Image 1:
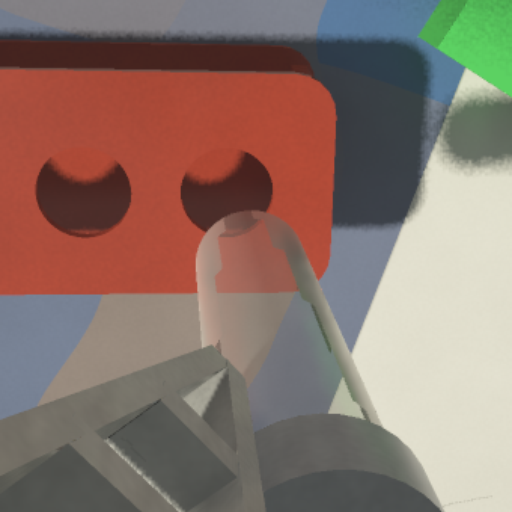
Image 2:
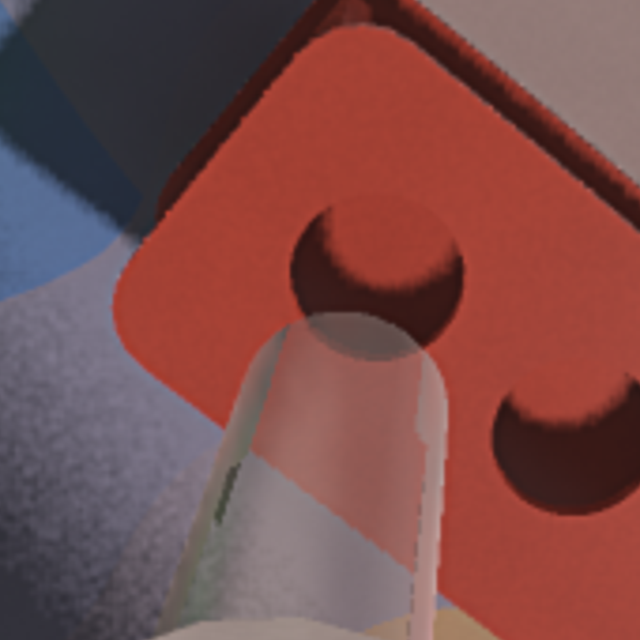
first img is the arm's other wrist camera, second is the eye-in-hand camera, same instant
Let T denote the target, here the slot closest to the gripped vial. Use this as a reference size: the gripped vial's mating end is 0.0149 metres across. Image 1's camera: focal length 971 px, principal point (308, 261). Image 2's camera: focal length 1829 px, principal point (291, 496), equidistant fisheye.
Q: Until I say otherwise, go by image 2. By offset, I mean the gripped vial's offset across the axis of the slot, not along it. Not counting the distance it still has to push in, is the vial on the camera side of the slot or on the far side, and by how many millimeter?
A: On the camera side, 0.9 mm.
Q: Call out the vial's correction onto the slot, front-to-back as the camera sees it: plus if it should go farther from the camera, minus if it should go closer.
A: +0.9 mm
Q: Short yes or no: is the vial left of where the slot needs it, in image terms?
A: Yes
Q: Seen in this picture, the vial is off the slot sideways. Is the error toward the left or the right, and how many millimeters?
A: Toward the left, 2.1 mm
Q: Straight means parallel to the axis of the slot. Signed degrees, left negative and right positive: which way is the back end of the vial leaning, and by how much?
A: -2.9°
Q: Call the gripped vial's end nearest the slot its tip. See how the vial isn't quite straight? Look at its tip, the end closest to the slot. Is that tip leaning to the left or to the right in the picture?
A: Right
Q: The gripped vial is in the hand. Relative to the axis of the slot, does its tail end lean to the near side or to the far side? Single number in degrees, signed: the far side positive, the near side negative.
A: 1.3
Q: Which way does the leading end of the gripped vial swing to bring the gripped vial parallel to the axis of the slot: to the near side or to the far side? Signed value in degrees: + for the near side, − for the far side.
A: -1.3
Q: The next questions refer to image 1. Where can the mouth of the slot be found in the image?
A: (227, 193)
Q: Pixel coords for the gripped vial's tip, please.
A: (250, 261)
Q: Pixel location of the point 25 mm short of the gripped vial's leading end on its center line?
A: (266, 327)
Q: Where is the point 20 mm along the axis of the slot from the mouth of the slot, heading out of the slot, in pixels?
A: (230, 230)
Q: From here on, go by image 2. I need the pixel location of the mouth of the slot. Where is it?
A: (377, 278)
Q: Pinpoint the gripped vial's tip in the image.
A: (344, 405)
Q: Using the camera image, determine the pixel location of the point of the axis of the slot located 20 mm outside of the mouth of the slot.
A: (375, 350)
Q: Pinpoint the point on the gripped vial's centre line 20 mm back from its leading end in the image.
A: (319, 525)
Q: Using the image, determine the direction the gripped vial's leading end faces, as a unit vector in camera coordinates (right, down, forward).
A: [0.10, -0.42, 0.90]
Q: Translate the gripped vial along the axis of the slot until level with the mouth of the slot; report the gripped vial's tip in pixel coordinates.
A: (354, 267)
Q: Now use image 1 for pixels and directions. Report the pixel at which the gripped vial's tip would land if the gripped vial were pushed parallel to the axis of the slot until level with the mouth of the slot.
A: (240, 190)
